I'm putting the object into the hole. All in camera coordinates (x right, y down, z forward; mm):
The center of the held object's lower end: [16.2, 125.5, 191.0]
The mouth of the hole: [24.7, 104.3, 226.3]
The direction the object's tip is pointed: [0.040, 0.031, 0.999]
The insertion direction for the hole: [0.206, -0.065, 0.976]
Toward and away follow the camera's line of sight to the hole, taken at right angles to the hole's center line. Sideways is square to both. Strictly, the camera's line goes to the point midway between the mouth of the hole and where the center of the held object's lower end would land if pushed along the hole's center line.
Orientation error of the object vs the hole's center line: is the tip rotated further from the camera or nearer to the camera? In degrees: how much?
Further, 7°
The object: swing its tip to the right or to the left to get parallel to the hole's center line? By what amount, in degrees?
Right, 8°
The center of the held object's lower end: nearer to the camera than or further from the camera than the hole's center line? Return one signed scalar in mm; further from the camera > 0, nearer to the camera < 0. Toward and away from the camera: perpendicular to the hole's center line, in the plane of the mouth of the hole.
18.6
